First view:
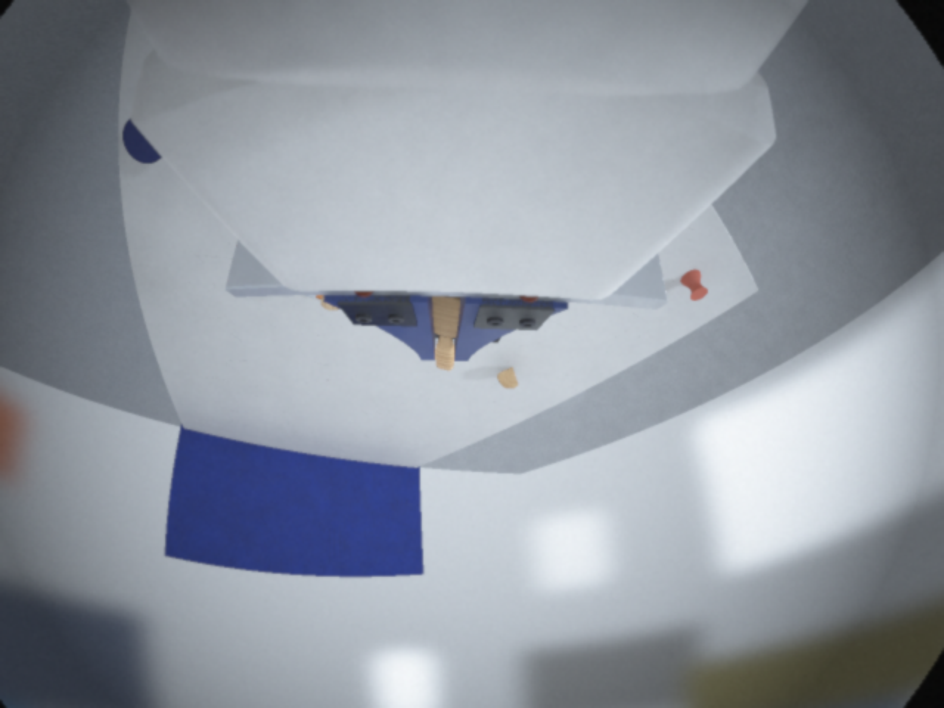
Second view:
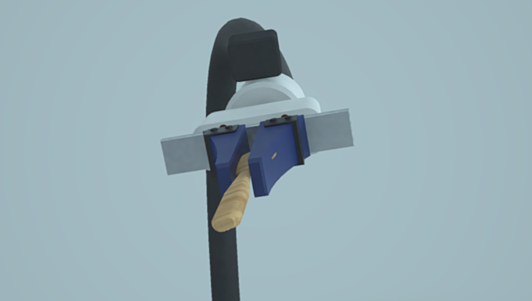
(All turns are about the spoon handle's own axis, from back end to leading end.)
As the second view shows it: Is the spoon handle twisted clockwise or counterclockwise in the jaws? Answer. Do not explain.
counterclockwise

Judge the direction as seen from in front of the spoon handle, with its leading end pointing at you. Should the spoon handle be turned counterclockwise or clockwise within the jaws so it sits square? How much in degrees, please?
clockwise, 13°
